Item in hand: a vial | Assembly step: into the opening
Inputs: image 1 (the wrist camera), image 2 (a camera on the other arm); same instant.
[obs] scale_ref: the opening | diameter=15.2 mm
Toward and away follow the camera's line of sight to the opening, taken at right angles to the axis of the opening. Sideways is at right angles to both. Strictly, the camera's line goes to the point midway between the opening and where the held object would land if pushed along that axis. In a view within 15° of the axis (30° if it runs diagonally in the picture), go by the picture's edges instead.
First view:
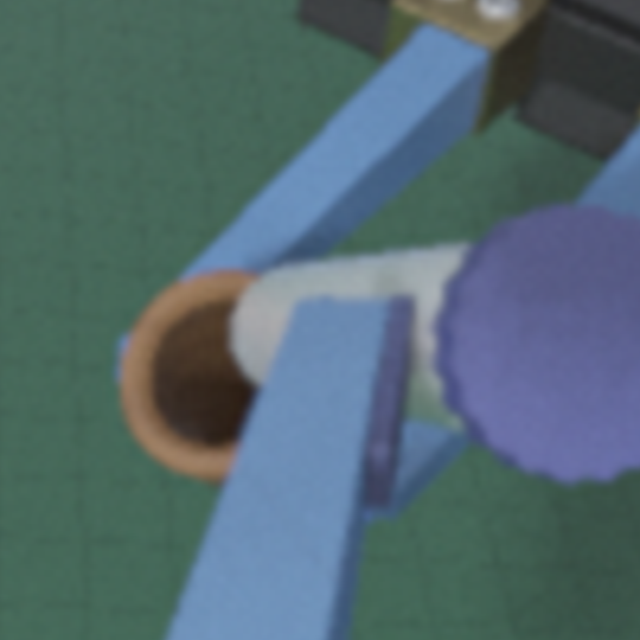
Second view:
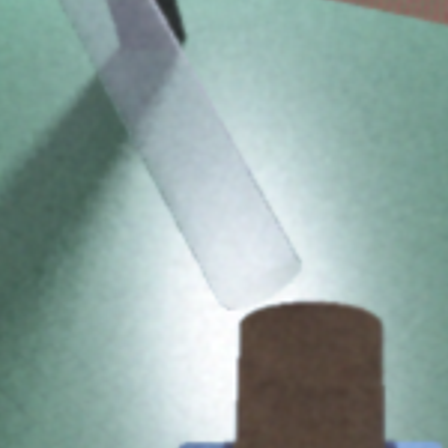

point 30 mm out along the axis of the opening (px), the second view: (311, 142)
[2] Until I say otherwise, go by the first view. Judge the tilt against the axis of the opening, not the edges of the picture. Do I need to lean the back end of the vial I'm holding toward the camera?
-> No.
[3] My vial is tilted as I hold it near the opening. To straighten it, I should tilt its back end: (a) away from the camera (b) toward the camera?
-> a
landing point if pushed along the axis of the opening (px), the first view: (303, 336)
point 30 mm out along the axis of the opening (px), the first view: (115, 312)
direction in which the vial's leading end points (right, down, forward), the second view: [0.48, 0.82, -0.32]
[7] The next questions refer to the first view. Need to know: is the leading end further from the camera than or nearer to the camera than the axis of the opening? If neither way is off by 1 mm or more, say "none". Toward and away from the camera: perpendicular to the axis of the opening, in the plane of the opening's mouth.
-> nearer
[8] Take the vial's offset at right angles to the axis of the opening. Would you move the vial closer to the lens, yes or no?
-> No
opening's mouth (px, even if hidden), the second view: (310, 324)
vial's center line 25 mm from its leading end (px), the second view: (186, 147)
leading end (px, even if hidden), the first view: (295, 330)
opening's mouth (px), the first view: (217, 370)
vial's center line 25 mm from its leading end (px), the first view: (342, 332)
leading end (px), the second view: (263, 288)
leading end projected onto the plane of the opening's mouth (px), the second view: (262, 307)
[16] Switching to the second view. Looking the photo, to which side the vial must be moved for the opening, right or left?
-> Right
